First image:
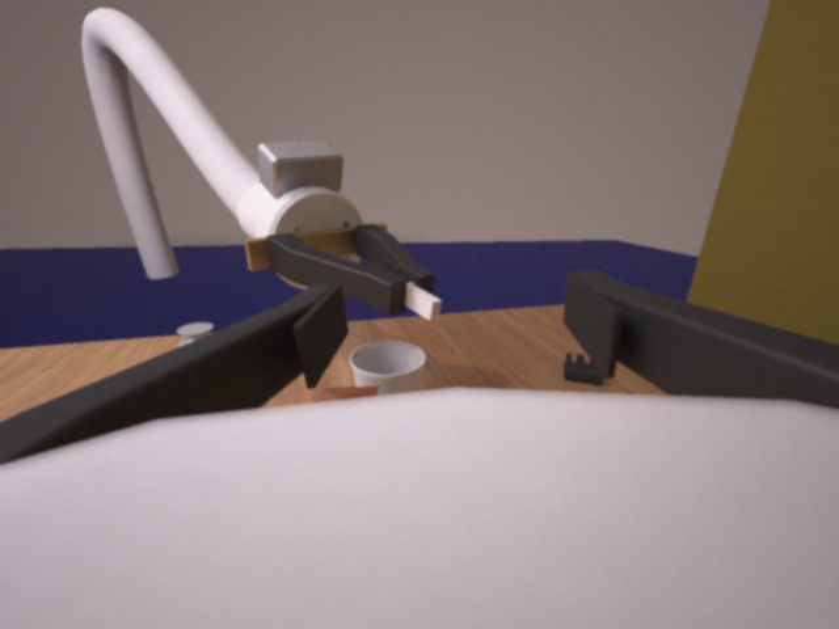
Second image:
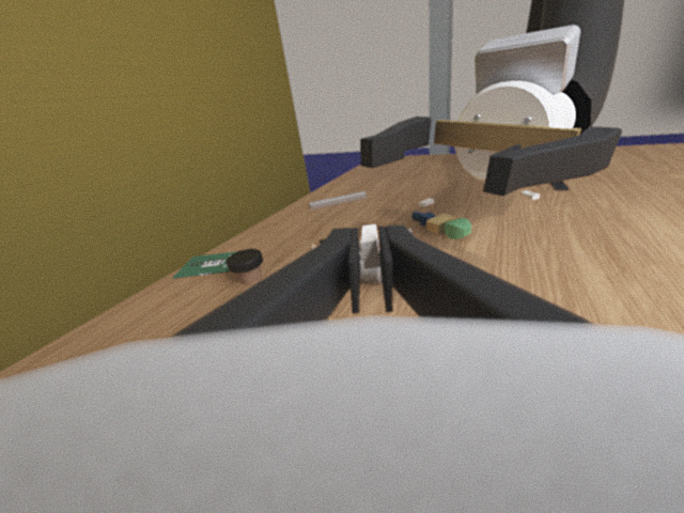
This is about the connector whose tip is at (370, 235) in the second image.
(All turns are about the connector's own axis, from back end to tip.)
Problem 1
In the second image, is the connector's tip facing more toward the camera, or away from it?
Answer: away
